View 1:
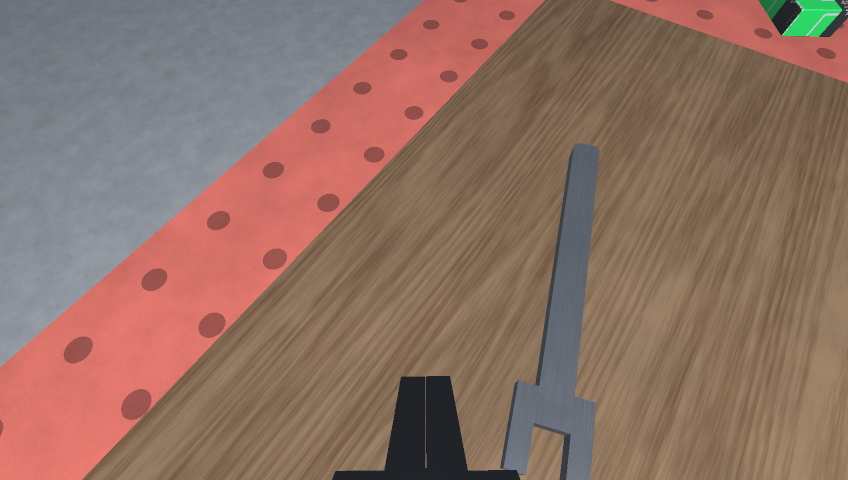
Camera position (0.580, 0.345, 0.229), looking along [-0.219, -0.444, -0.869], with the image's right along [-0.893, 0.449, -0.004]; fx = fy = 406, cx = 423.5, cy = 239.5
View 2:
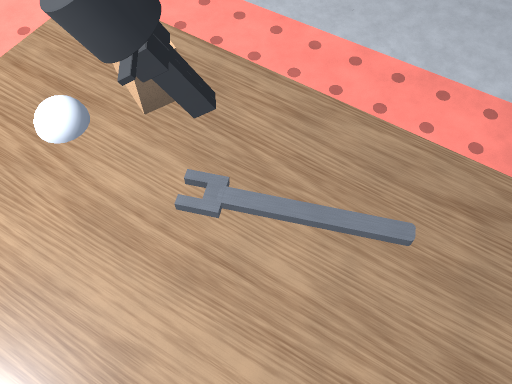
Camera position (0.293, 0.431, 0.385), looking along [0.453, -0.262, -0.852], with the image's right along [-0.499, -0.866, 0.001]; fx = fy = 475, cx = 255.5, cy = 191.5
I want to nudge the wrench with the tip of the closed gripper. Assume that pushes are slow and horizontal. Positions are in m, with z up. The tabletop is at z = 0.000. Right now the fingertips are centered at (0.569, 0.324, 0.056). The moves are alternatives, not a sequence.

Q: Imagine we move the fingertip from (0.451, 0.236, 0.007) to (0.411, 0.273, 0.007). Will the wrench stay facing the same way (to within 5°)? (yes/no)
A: no

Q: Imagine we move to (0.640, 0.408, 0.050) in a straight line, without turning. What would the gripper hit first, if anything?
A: Nothing

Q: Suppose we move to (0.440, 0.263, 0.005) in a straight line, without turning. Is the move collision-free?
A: No.
